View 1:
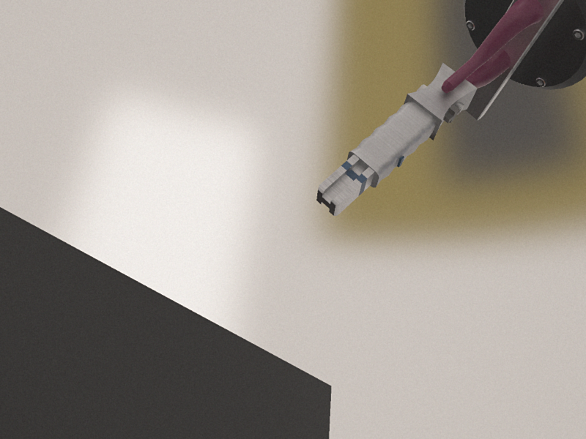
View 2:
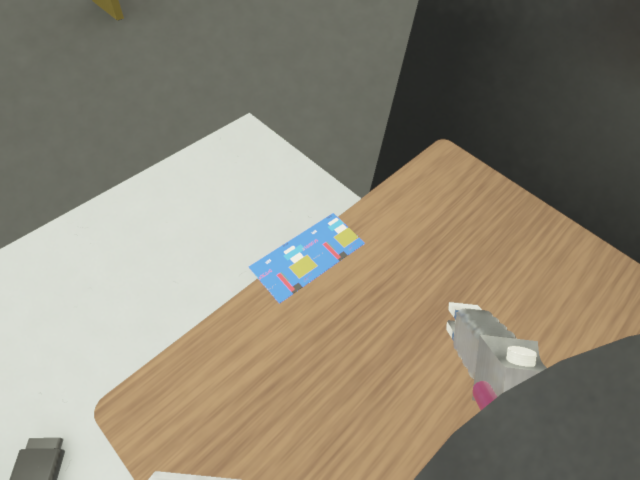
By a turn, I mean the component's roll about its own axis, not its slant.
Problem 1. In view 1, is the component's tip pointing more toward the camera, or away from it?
Toward
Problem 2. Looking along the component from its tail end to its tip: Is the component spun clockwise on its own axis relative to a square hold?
Yes
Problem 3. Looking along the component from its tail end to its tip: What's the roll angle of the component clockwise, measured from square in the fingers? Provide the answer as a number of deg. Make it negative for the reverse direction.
+4
